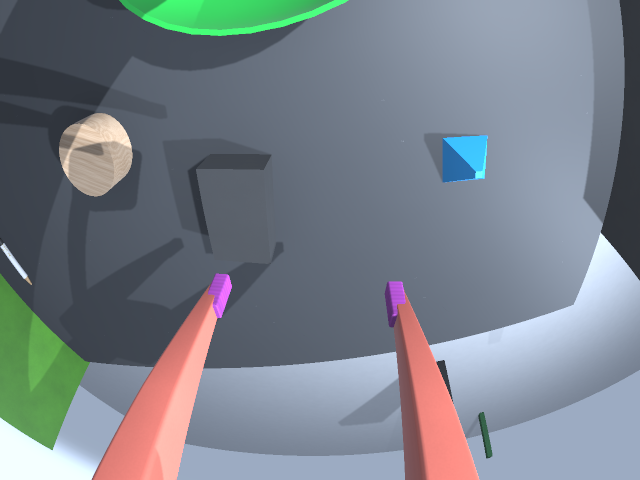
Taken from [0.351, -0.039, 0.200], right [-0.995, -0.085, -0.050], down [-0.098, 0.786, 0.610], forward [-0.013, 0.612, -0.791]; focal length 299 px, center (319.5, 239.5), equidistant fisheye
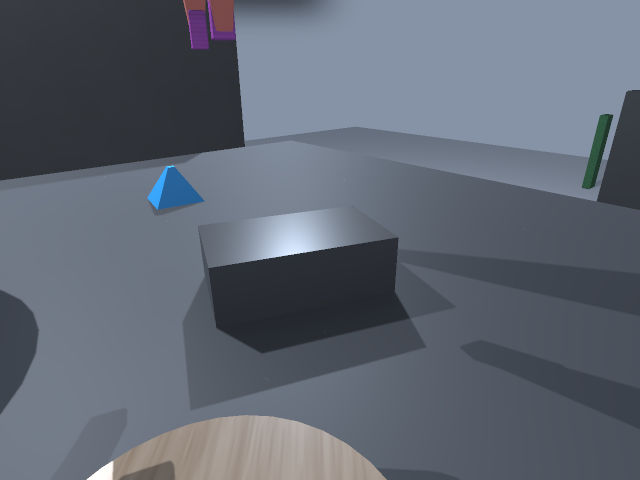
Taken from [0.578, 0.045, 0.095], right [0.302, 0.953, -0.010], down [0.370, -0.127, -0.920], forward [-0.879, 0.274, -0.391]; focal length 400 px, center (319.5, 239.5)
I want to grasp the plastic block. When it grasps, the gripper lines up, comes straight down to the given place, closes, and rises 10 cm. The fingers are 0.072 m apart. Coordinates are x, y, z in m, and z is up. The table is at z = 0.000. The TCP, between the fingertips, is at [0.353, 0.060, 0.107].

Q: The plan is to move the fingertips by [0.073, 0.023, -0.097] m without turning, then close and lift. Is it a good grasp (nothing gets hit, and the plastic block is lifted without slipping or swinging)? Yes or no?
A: No

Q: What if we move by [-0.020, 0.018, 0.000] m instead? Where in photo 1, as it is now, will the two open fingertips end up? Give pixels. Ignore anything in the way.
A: [272, 309] and [414, 313]

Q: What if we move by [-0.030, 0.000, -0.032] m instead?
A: [300, 244] and [429, 249]

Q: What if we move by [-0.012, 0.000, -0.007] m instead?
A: [259, 273] and [408, 279]

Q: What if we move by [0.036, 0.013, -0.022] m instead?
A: [184, 261] and [307, 268]

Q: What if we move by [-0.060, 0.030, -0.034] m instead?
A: [347, 284] and [456, 286]

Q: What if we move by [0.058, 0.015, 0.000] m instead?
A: [139, 285] and [260, 297]

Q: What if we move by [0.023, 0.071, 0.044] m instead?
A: [194, 411] and [317, 427]

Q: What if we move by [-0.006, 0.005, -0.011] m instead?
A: [248, 274] and [391, 279]
